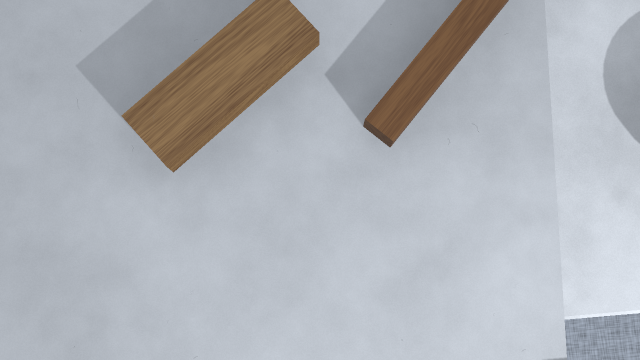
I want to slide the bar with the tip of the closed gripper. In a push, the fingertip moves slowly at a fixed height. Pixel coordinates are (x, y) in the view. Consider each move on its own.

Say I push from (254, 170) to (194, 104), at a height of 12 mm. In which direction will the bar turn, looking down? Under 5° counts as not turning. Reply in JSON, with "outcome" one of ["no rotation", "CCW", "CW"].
{"outcome": "CW"}

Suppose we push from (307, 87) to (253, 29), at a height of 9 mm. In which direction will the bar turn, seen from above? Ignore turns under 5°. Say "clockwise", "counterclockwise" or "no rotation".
counterclockwise

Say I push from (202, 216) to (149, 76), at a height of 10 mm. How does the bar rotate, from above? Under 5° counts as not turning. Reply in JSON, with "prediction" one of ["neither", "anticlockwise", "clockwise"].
{"prediction": "clockwise"}

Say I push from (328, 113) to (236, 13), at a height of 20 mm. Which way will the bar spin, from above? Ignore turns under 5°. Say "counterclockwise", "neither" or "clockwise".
counterclockwise

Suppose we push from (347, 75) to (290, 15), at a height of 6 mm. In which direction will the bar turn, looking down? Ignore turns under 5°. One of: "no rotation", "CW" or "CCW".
CCW

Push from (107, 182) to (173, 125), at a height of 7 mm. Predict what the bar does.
It slides along with almost no turn.

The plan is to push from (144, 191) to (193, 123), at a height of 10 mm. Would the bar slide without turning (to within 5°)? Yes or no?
Yes

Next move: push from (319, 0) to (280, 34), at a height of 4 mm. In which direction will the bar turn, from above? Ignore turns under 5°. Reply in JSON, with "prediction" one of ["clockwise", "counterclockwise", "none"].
{"prediction": "none"}

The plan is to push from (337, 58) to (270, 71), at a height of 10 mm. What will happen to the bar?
It slides, and turns counterclockwise by about 10° (seen from above).
